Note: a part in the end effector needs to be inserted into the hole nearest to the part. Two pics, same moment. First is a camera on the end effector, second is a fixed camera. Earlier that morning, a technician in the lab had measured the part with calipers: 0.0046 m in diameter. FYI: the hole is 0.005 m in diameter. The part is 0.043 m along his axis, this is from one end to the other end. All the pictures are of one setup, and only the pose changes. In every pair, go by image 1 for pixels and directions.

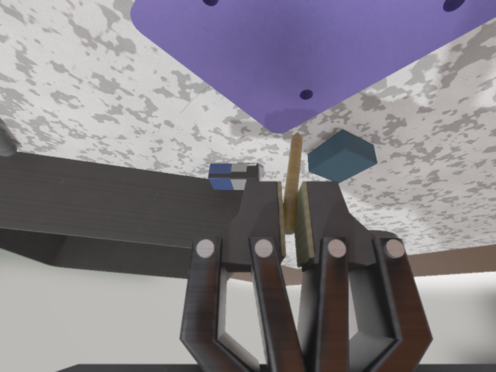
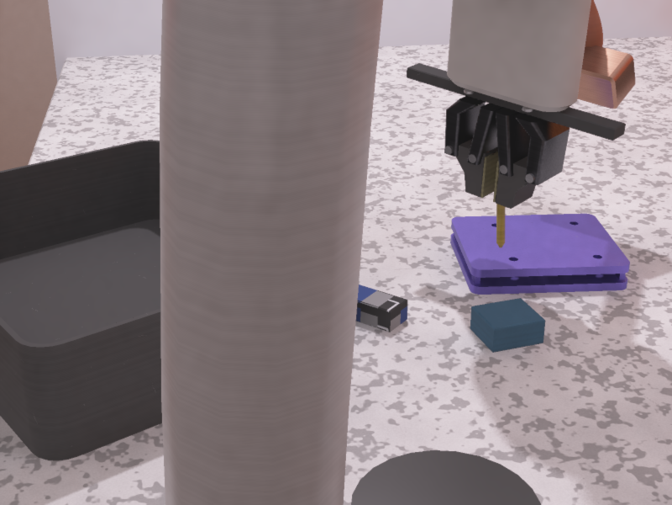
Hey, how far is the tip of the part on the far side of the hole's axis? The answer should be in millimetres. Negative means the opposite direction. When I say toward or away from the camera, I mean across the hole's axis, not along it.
+10.3

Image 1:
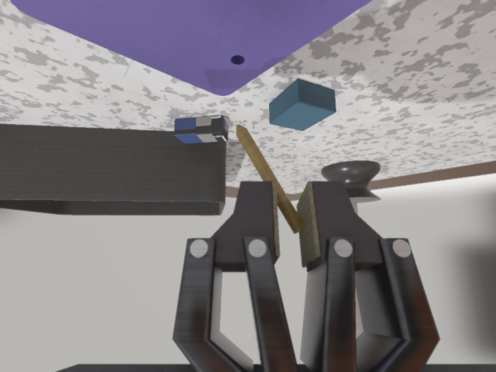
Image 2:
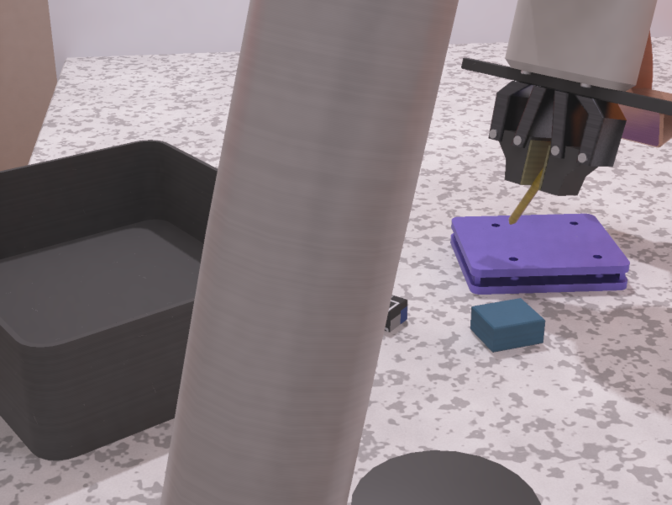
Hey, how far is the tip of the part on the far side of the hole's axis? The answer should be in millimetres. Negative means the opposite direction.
+5.5
